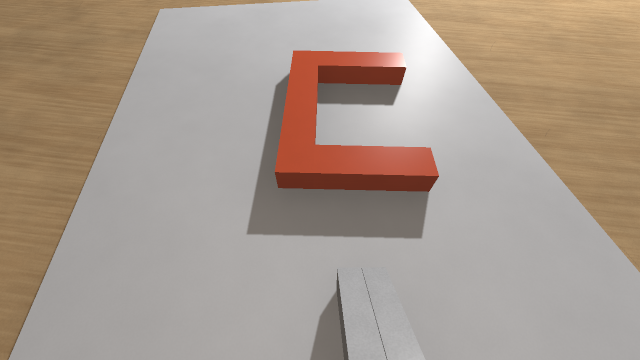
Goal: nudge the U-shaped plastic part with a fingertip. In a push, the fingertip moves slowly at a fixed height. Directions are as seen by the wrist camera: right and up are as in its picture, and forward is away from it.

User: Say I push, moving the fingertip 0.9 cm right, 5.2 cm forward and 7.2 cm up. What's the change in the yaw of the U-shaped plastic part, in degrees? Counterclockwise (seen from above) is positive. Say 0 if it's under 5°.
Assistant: 6

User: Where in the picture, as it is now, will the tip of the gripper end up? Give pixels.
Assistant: (361, 142)

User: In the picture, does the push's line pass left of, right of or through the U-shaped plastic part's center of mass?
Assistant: Right of it

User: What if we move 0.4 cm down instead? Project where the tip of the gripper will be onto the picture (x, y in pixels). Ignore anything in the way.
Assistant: (360, 285)

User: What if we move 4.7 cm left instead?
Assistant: (263, 277)
